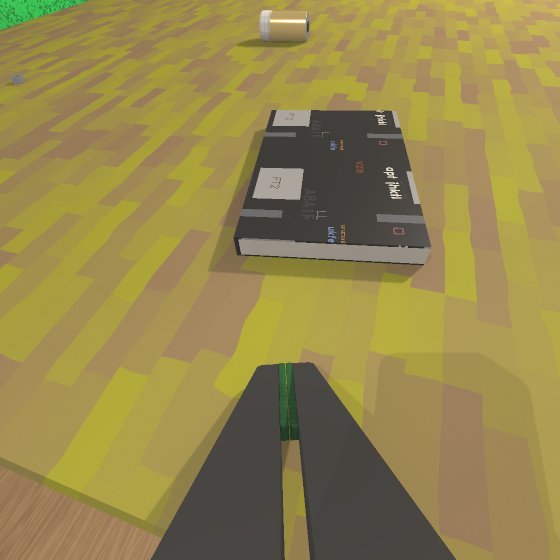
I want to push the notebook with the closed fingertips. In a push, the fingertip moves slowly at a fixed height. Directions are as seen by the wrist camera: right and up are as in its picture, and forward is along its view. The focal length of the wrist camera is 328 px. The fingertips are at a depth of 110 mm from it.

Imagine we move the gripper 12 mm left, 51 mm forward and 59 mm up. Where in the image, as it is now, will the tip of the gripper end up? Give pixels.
(258, 219)

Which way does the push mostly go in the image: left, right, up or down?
up

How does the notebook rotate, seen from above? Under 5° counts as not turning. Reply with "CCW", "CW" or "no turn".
CW

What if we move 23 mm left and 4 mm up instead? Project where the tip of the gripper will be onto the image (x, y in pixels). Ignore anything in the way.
(217, 357)
